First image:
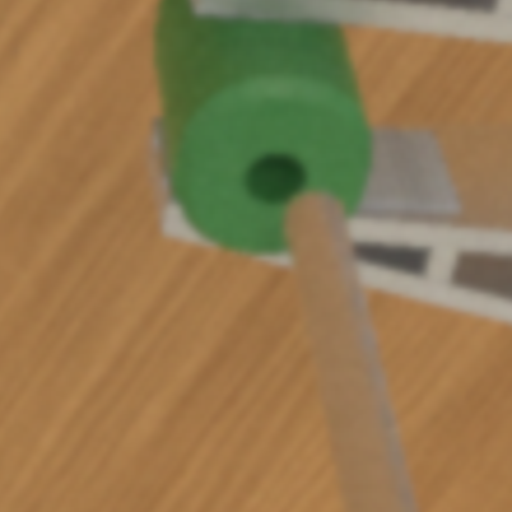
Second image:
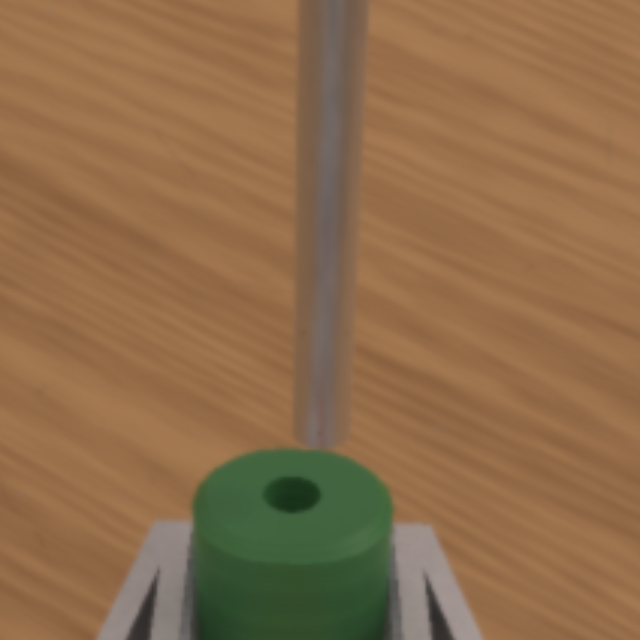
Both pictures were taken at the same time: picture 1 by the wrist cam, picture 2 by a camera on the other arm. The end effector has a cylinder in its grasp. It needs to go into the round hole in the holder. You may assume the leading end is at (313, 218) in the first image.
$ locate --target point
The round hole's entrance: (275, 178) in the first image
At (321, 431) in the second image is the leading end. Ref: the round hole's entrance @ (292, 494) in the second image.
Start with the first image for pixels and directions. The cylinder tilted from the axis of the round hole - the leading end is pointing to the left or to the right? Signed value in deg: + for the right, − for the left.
0
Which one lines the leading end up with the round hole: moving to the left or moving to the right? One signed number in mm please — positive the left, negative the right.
+2.3
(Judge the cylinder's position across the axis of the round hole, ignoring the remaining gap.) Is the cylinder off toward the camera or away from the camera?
toward the camera
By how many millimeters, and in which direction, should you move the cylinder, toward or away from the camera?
1.7 mm away from the camera
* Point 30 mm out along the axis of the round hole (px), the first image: (330, 440)
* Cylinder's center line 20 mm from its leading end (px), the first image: (354, 395)
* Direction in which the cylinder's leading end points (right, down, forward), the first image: [-0.20, -0.73, 0.65]
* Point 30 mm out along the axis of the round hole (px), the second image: (296, 169)
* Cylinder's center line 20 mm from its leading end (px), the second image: (327, 207)
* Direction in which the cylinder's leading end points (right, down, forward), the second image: [-0.02, 0.78, 0.62]
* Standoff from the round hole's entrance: 7.8 mm
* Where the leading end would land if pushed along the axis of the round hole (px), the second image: (319, 506)
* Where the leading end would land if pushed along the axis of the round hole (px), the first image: (300, 156)
